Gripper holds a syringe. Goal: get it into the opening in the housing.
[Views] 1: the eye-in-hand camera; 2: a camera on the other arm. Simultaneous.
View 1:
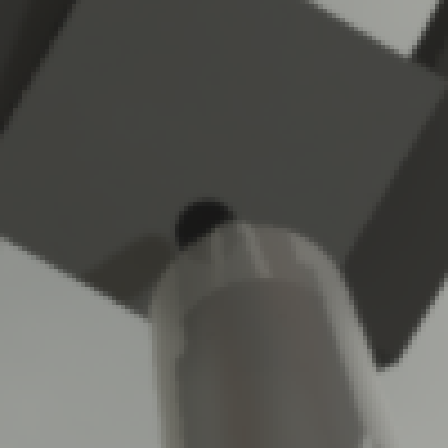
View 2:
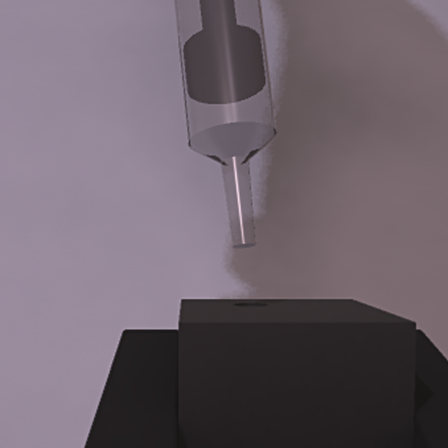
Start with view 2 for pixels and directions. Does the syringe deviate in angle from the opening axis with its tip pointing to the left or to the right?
right
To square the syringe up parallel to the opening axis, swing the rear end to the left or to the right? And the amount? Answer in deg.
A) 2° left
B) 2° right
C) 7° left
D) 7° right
D
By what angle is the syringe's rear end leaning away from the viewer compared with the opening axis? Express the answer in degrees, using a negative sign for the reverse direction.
12
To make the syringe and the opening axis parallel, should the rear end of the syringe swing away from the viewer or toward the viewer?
toward
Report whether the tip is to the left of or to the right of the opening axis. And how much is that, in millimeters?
1 mm left
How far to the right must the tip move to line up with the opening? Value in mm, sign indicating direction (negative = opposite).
1
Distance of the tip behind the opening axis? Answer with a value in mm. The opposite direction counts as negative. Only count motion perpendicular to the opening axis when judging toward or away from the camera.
-1
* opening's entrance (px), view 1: (207, 231)
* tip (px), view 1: (233, 242)
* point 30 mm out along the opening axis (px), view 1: (251, 278)
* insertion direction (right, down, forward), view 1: [0.00, -0.15, 0.99]
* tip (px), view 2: (244, 245)
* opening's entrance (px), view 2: (250, 304)
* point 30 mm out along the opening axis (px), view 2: (252, 75)
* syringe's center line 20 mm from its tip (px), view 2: (228, 102)
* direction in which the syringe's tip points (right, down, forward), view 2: [0.10, 0.99, -0.14]
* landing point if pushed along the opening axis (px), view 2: (243, 305)
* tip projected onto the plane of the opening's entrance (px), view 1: (222, 232)
